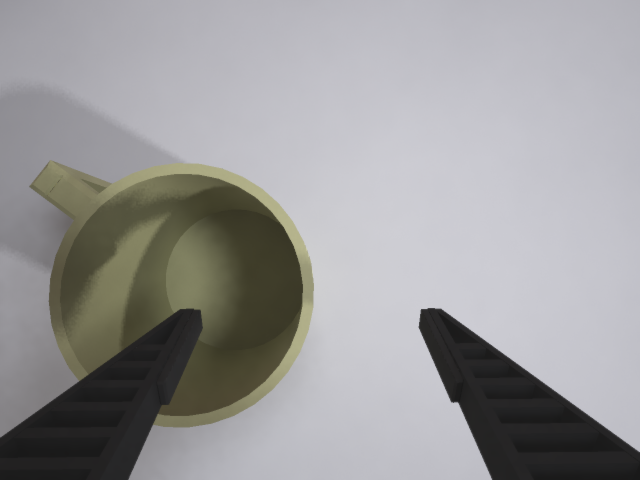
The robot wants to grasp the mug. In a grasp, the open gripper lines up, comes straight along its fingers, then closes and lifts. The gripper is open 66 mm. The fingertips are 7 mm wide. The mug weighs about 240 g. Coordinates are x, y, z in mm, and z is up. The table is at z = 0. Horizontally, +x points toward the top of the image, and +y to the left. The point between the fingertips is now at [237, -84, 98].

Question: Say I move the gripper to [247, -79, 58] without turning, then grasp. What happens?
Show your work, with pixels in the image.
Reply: Open fingertips: [218, 279] and [380, 279]
Their height above the table: 58 mm
Way in: clear.
The fingers overlap it by 40 mm from their tips.
Width at the pads: 6 mm
Once gripped, the pads press on it about 10° from head-on.
Weight: about 240 g
Center of mass: [210, 275]
The pads can hold that.
Answer: It's held firmly, and lifts cleanly.
